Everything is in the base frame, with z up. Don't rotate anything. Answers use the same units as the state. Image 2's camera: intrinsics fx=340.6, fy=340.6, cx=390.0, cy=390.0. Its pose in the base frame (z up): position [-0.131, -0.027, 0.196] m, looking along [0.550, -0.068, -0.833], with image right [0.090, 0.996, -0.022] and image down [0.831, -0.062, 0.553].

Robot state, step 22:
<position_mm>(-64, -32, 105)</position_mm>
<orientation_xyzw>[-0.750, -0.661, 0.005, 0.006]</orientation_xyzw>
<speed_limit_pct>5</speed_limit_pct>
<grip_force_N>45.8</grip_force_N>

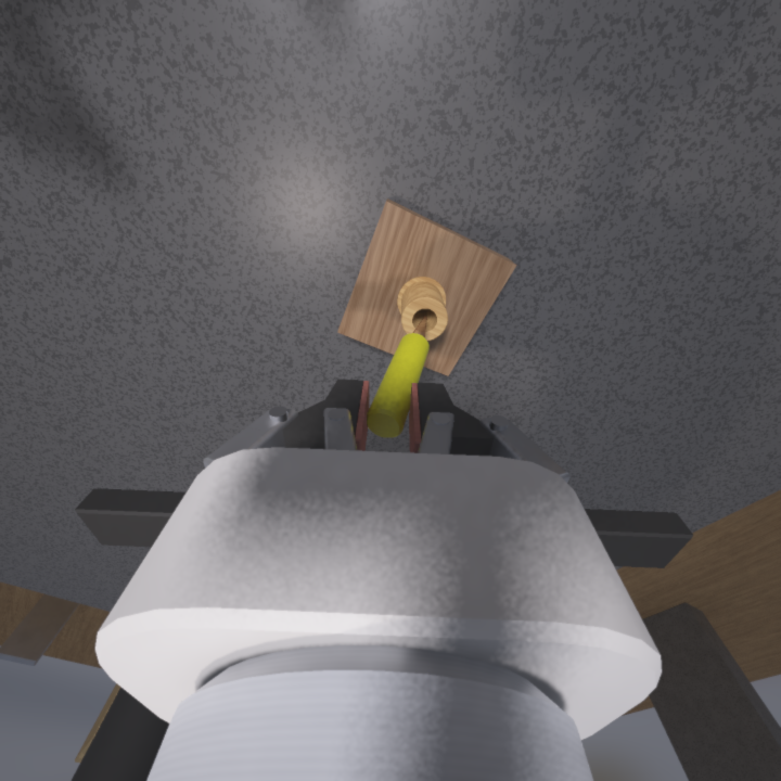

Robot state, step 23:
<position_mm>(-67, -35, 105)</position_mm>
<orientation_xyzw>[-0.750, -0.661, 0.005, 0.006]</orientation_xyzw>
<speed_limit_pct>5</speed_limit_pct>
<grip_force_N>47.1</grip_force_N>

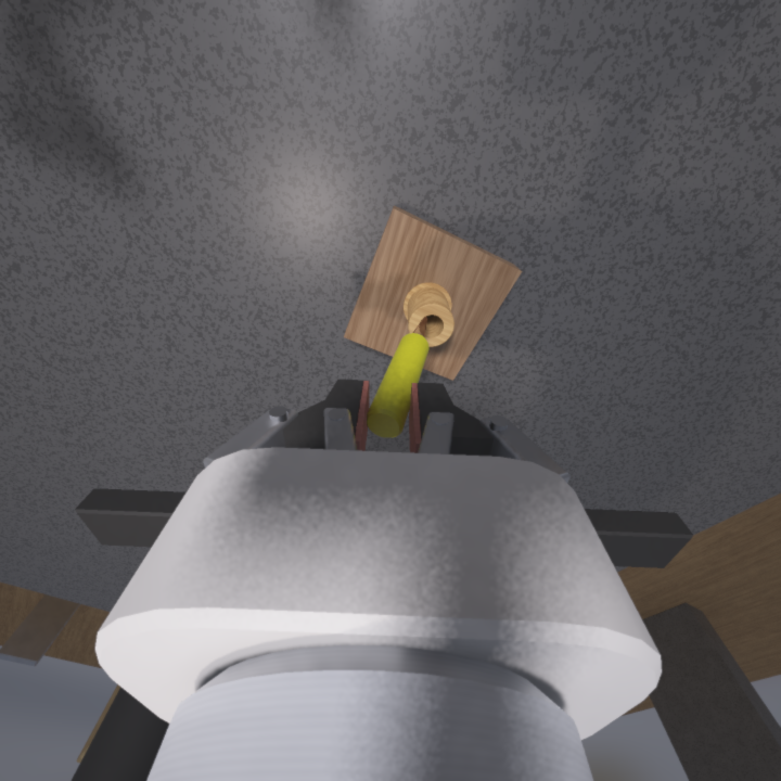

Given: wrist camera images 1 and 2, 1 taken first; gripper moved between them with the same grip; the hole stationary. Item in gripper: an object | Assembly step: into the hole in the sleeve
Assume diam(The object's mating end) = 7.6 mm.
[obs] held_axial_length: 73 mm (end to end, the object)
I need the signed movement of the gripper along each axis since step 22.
(-3, -3, 0)
